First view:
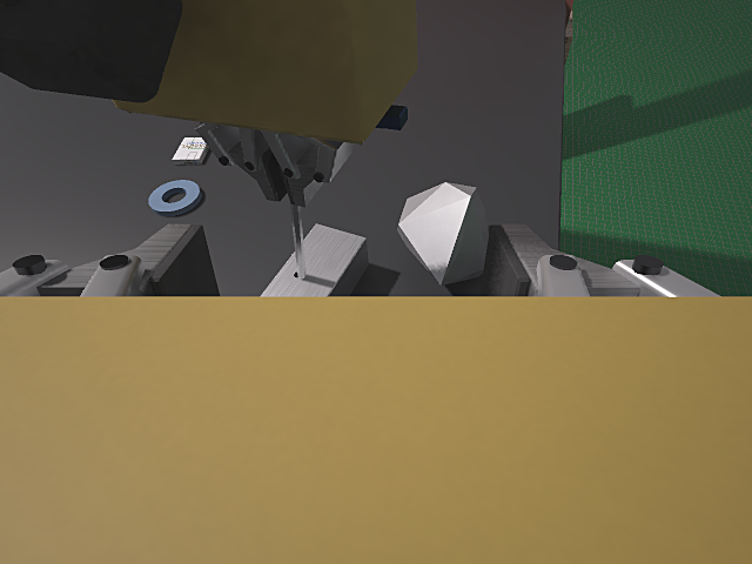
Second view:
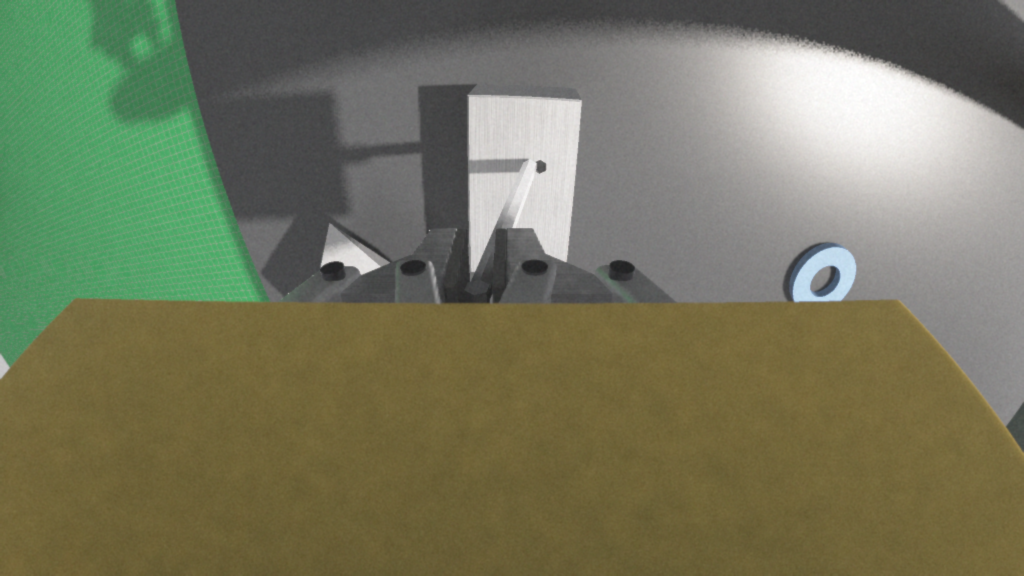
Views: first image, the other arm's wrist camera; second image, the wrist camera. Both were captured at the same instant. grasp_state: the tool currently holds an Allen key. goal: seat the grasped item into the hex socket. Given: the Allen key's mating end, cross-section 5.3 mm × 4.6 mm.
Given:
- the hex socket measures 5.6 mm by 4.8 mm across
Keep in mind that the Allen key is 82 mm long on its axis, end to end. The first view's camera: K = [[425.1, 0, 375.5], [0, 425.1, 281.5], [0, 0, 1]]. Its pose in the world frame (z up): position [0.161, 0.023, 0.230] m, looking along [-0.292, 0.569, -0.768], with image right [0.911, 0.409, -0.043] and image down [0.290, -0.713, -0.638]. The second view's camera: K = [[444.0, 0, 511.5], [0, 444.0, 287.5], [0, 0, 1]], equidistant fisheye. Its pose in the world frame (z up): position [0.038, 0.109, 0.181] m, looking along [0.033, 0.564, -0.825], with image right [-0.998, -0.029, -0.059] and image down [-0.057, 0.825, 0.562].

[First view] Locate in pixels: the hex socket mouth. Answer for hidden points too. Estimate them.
(297, 274)

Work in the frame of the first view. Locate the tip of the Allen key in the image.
(302, 276)

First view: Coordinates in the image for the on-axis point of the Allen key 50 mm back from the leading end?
(296, 217)

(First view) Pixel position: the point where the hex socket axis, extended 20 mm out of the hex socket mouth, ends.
(291, 252)

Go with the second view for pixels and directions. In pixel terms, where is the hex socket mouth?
(539, 166)

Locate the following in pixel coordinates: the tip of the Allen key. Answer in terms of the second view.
(530, 165)

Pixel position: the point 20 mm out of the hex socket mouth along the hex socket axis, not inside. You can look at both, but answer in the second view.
(539, 186)

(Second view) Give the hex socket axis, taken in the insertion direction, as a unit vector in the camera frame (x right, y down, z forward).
[0.06, -0.56, 0.83]

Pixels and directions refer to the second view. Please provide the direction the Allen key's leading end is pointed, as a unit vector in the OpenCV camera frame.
[0.17, -0.58, 0.80]

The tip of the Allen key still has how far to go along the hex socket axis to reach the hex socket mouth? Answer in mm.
0.4 mm

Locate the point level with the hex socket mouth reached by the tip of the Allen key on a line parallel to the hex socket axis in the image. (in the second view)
(530, 165)

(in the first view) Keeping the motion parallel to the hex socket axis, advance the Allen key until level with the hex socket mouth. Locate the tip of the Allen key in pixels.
(302, 276)

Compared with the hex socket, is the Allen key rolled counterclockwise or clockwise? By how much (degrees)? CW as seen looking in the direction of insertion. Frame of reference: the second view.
counterclockwise, 2°

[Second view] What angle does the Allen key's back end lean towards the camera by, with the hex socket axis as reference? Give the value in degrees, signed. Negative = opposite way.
-2

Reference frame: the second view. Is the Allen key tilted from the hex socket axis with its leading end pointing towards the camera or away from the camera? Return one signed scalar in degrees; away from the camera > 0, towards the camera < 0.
-2

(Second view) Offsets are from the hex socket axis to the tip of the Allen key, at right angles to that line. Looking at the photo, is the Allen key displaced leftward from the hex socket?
Yes

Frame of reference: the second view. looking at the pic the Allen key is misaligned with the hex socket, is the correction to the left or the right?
to the right

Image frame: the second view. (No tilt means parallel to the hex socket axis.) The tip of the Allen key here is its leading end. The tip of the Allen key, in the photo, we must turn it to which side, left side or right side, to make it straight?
left

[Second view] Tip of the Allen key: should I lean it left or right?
Left.

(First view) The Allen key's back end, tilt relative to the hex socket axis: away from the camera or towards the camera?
towards

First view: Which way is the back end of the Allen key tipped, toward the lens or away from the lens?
Toward the lens
